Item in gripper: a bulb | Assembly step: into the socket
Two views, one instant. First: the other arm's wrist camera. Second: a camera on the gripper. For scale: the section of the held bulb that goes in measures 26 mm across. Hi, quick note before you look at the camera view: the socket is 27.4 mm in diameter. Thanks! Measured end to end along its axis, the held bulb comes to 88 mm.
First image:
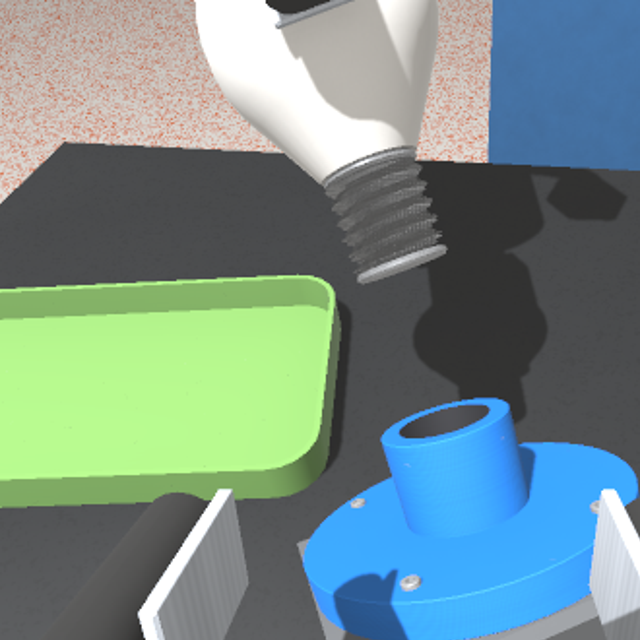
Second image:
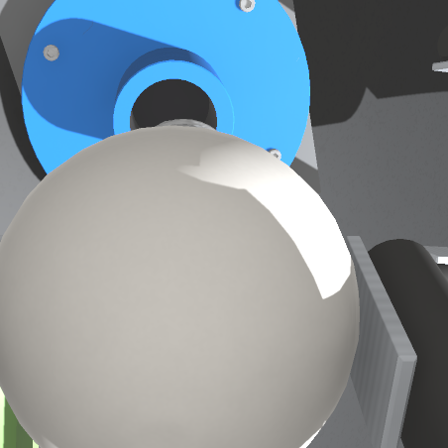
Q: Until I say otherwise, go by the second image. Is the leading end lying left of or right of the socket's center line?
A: right
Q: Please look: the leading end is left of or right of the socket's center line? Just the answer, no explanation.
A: right
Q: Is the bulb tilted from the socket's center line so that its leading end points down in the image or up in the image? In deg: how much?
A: 4° up
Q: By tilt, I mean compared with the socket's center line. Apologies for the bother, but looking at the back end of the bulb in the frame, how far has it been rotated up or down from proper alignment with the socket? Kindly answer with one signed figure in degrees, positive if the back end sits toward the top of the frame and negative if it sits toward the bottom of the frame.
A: -4°
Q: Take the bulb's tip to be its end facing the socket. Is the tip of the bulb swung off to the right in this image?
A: Yes.
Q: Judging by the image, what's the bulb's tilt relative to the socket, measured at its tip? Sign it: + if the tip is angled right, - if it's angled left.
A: 5°
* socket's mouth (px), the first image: (444, 420)
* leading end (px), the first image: (403, 268)
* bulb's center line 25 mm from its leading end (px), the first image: (370, 171)
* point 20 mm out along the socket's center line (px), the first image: (426, 353)
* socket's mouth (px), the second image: (173, 123)
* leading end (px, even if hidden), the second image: (184, 166)
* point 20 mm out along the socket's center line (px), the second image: (176, 140)
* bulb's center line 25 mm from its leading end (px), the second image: (180, 211)
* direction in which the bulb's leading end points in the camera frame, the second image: [0.03, -0.47, 0.88]
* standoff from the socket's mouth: 43.4 mm
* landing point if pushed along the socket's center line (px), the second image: (176, 122)
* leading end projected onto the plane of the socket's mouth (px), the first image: (444, 421)
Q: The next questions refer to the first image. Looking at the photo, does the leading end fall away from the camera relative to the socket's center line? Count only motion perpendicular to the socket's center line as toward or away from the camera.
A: no
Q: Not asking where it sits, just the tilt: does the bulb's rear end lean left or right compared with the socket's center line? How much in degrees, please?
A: 4° left
